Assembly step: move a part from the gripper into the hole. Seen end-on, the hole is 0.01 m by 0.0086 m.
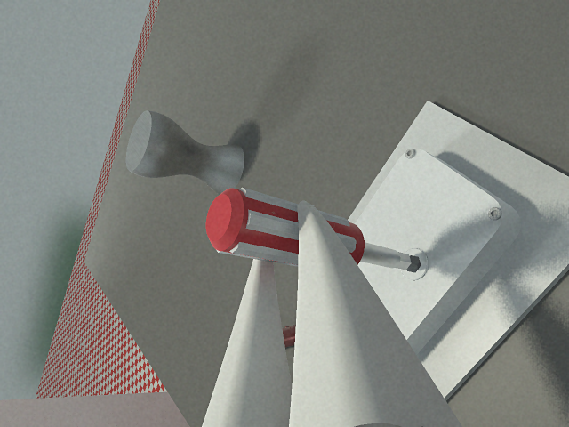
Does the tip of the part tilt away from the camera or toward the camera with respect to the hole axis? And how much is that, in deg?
0°
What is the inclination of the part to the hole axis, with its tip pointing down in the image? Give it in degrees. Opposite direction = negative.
0
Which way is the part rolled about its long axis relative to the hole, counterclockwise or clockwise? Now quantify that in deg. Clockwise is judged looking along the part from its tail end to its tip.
0°
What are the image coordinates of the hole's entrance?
[412, 263]
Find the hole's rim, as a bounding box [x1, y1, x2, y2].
[405, 255, 420, 272]
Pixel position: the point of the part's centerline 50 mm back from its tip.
[337, 245]
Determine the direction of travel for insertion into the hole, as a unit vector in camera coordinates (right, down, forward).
[0.77, 0.21, 0.61]
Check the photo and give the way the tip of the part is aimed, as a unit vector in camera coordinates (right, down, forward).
[0.77, 0.21, 0.61]
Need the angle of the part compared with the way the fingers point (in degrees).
73°
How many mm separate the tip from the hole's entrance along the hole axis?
7 mm
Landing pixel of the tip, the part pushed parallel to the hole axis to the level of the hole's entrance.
[412, 263]
